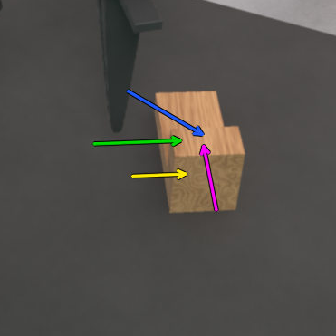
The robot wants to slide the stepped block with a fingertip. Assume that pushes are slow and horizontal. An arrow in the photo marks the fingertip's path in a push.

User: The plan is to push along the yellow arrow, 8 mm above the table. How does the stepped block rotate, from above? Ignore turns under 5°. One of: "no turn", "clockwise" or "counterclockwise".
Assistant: counterclockwise
